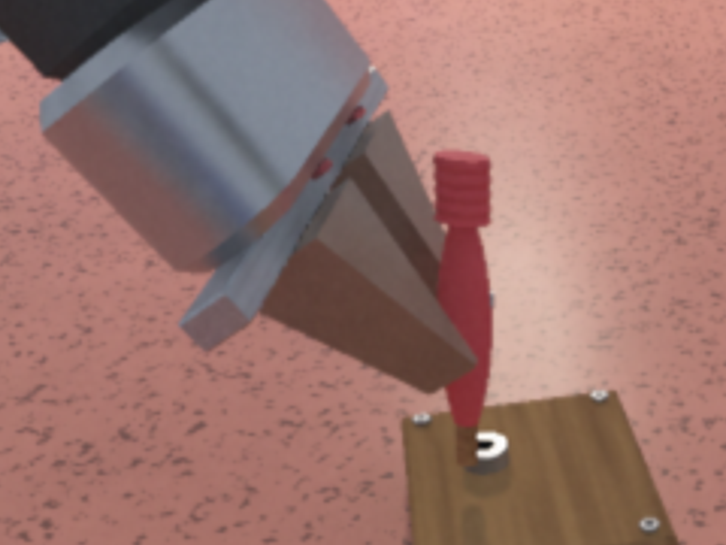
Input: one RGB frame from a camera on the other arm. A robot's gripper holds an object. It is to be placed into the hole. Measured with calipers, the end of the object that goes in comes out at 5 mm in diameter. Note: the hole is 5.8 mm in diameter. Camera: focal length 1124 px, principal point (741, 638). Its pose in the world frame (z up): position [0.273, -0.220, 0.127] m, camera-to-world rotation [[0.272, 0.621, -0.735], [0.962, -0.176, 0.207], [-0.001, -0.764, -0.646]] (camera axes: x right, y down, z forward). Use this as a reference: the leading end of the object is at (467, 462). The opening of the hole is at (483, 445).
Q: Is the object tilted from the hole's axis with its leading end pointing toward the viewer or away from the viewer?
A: Toward

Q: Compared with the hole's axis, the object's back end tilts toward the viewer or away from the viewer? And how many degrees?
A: 6.0 deg away

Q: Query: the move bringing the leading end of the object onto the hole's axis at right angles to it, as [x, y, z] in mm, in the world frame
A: [-8.4, 4.6, 0.0]

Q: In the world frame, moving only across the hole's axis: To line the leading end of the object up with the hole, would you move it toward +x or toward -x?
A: -x

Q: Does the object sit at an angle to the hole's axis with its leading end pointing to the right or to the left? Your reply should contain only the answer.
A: Left

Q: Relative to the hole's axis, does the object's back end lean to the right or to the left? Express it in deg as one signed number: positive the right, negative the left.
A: 8.5

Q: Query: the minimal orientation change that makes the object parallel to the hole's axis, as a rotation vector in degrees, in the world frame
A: [9, 6, 0]

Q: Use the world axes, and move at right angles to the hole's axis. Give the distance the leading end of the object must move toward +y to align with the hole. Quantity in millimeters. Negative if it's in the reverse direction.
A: 4.6

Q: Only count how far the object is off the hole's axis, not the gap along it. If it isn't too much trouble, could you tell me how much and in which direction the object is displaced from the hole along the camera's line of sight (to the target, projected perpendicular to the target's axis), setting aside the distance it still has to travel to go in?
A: 8.4 mm toward the camera

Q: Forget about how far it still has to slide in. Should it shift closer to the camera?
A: No

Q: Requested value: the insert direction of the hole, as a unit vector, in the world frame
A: [0.00, 0.00, -1.00]

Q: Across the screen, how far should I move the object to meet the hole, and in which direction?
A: 4.5 mm to the right

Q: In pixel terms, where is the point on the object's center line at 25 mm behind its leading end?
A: (465, 357)

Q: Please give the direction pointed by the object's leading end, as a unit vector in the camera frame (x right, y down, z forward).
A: [-0.11, 0.84, 0.53]

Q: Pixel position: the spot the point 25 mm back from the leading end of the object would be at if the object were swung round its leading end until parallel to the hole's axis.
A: (448, 363)

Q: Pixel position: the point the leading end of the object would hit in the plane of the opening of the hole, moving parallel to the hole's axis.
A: (467, 465)
